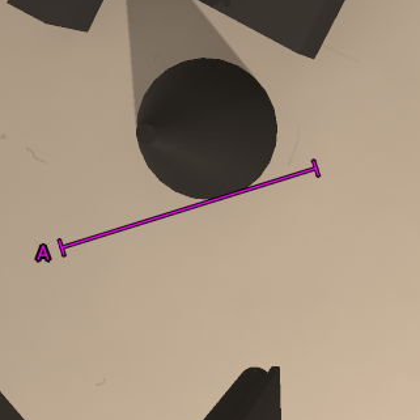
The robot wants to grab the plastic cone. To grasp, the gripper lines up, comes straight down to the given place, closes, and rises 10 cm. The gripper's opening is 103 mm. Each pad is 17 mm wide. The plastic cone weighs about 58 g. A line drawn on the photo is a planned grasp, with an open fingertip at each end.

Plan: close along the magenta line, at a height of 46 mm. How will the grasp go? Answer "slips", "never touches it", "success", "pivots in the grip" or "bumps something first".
never touches it
